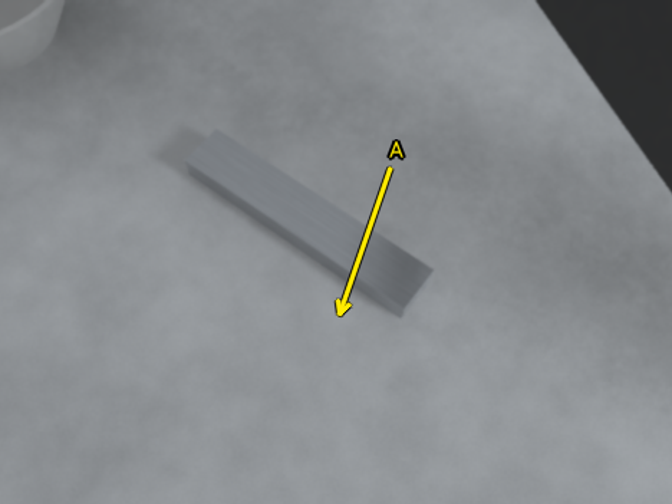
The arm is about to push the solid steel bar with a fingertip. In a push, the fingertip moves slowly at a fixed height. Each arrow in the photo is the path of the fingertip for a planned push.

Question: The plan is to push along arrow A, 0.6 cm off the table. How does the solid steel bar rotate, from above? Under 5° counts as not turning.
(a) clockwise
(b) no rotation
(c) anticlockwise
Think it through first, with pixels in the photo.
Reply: The push goes from [390, 168] to [339, 313].
In the photo, it goes mostly down.
The center of mass is at [304, 219].
The push's line passes right of the center of mass.
Pushing down, right of the center of mass, turns it clockwise.
Answer: a
